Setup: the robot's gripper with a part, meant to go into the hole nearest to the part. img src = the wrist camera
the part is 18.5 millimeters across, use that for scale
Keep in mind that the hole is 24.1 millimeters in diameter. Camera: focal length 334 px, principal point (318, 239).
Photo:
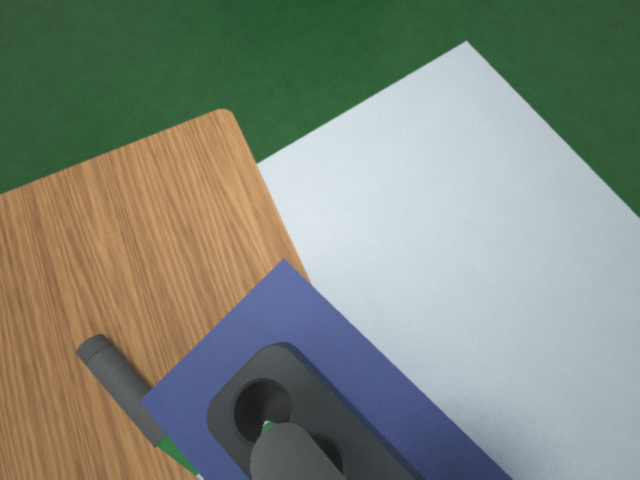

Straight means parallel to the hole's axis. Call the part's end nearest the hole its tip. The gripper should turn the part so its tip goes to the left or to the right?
So the tip goes to the right.

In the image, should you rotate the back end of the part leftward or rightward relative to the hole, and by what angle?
Leftward, 16°

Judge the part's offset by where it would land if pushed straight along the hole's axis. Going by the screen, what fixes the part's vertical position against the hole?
Bring it higher

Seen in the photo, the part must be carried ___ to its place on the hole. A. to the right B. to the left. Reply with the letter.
B

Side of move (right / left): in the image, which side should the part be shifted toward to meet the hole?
Left
